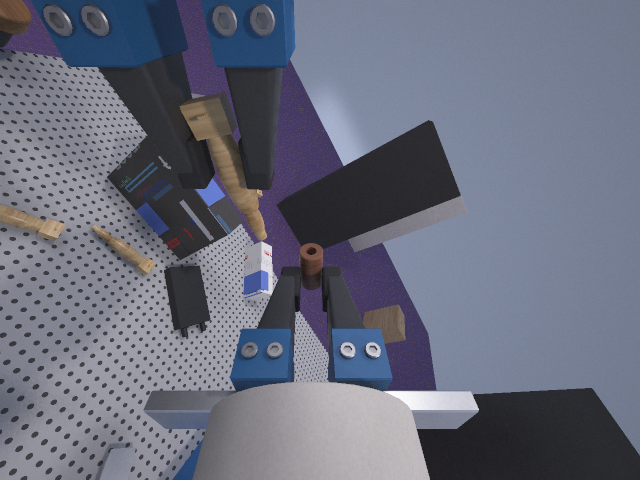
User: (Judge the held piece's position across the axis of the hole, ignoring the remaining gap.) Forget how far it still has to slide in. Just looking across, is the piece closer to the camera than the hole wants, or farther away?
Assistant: farther away
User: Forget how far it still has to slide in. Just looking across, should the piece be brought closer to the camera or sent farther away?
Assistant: closer
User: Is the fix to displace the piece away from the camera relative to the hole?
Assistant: No
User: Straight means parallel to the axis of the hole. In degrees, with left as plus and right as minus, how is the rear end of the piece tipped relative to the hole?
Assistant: +10°
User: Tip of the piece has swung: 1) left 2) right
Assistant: 2
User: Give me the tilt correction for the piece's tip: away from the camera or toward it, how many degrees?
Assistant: Away from the camera, 2°
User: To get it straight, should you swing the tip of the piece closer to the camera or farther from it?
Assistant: farther
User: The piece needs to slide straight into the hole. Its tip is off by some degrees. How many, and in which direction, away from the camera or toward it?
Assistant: 2 degrees, toward the camera.
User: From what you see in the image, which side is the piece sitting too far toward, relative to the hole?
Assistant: The left
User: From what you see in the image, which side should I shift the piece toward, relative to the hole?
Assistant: The right
